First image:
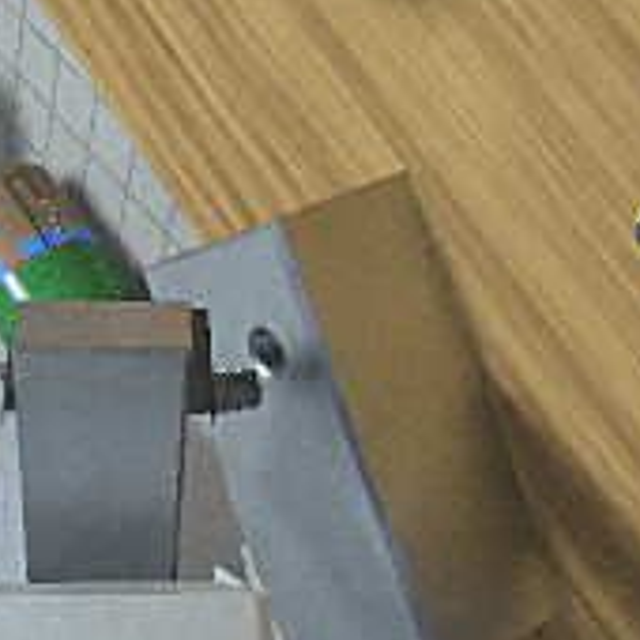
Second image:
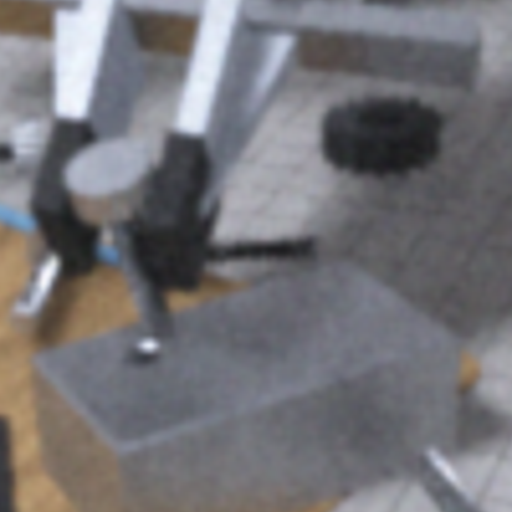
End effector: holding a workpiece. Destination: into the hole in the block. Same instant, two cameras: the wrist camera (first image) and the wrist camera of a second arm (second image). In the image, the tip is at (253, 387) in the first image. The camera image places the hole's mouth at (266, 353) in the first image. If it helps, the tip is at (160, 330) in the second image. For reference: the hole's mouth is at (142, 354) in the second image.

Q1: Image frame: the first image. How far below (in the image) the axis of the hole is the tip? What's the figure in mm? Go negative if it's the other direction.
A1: 3.5
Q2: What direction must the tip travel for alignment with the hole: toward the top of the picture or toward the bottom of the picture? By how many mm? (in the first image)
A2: up, 3.5 mm
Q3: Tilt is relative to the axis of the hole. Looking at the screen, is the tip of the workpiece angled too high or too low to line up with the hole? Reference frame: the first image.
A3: Too low
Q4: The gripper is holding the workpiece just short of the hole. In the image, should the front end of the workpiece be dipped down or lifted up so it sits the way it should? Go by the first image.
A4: up
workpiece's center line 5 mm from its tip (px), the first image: (220, 392)
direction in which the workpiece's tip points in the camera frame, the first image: [0.87, -0.09, 0.48]
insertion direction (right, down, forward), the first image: [0.76, -0.32, 0.57]
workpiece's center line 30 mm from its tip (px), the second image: (117, 196)
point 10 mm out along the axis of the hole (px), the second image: (138, 303)
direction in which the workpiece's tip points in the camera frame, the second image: [0.27, 0.64, 0.72]
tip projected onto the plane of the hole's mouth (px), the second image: (161, 349)
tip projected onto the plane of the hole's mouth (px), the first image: (274, 378)
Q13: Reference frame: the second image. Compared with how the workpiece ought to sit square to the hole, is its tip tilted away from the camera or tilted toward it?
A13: Away from the camera
